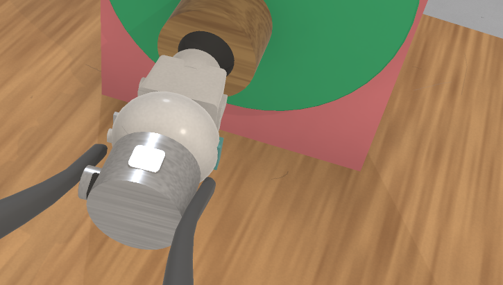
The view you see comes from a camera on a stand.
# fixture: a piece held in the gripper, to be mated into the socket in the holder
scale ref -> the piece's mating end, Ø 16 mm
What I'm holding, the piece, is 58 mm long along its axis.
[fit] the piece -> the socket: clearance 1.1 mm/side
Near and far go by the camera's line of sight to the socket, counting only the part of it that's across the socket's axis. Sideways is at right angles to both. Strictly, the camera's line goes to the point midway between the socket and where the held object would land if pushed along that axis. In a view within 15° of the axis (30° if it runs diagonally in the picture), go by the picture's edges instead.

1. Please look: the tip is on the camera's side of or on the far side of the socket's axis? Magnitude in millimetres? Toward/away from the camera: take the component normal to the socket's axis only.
camera's side, 1.2 mm
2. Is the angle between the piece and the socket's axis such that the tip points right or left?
left
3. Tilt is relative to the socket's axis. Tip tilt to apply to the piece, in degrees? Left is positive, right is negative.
-4°
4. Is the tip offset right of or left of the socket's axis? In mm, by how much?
left, 0.6 mm
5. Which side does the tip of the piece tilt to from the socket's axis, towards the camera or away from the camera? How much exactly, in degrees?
away, 2°
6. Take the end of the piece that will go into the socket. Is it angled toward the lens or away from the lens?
Away from the lens
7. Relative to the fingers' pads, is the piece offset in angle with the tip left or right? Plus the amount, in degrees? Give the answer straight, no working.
left, 4°
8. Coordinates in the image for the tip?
[196, 70]
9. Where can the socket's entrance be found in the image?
[205, 56]
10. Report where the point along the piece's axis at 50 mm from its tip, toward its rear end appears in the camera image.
[145, 190]
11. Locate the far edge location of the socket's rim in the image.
[195, 76]
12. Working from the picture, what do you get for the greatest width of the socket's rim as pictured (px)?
59 px
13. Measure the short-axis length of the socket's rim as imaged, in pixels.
46 px
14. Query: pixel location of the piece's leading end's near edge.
[205, 52]
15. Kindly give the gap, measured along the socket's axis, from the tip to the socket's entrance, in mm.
9.4 mm
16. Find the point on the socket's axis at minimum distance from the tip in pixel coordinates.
[196, 74]
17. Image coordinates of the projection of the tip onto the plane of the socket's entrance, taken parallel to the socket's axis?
[205, 53]
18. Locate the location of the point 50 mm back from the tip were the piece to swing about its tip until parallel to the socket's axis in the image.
[130, 189]
